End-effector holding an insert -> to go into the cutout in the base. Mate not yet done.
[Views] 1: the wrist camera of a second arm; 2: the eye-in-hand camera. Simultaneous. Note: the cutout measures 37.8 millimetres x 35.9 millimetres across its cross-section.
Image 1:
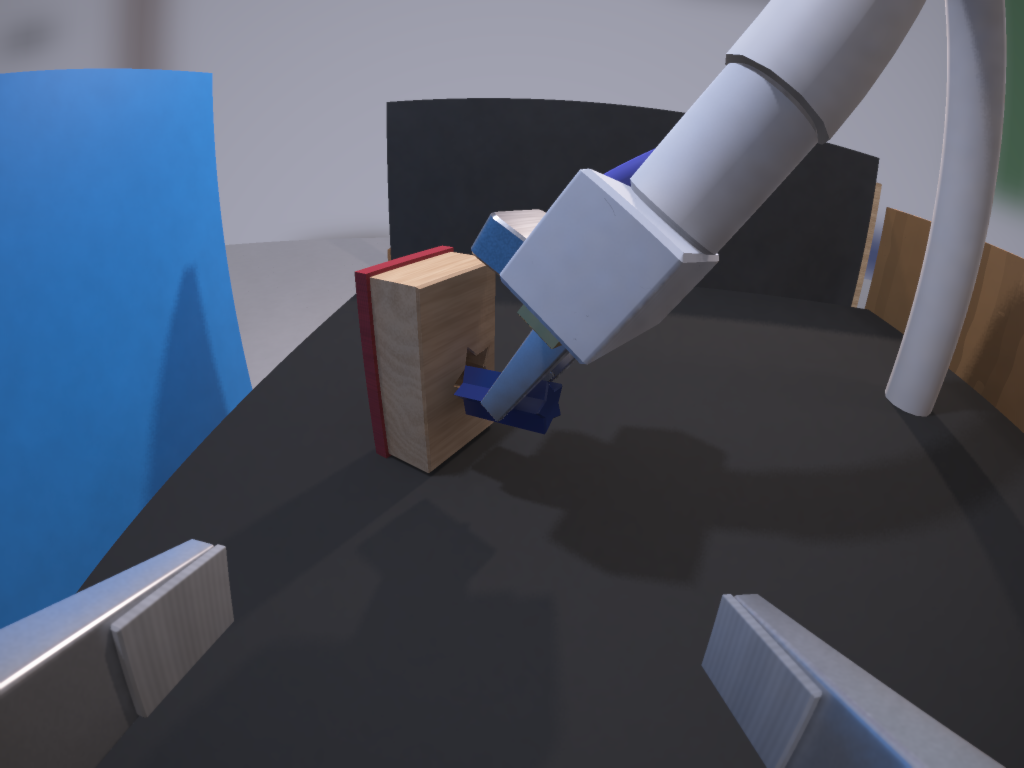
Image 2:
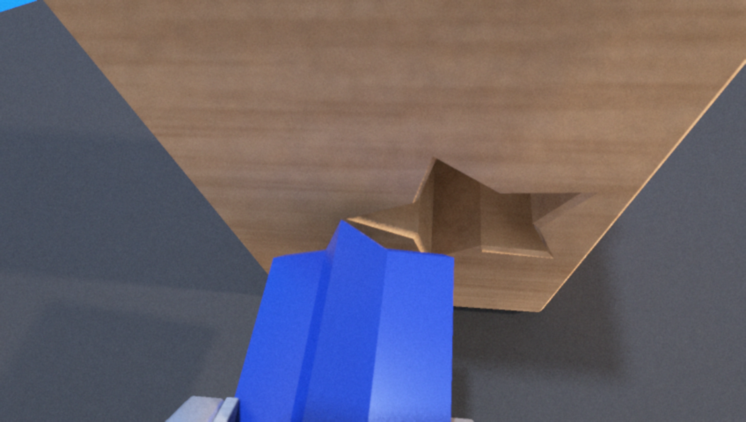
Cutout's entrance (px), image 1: (474, 372)
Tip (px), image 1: (469, 387)
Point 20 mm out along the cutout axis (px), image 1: (500, 381)
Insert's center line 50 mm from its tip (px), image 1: (541, 404)
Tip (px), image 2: (366, 267)
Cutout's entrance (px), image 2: (468, 225)
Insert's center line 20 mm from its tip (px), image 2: (349, 389)
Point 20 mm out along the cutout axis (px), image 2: (468, 341)
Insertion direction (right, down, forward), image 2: [0.10, -0.87, 0.48]
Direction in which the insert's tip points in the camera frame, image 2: [0.12, -0.81, 0.58]
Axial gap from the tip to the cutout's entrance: 8.8 mm
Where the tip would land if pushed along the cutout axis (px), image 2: (371, 221)
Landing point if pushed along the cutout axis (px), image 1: (457, 383)
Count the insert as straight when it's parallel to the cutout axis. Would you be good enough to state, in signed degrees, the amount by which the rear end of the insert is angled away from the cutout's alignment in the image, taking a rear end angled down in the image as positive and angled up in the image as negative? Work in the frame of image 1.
-5°
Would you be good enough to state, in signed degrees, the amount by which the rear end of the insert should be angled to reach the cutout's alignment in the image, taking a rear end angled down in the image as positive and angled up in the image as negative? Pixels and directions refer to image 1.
+5°
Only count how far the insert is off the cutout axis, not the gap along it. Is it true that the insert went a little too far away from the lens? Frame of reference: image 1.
No
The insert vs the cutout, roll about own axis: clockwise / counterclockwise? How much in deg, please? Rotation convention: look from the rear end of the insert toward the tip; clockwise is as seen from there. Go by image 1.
Clockwise, 10 degrees
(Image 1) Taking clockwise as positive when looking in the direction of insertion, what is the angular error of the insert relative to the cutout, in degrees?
10°
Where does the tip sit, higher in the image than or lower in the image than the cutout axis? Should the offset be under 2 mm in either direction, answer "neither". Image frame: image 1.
Lower
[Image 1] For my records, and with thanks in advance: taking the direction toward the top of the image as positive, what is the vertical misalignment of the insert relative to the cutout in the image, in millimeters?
-9.7 mm
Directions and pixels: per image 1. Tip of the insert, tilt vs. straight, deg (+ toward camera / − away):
-4°
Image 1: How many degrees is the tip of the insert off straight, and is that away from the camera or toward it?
4°, away from the camera
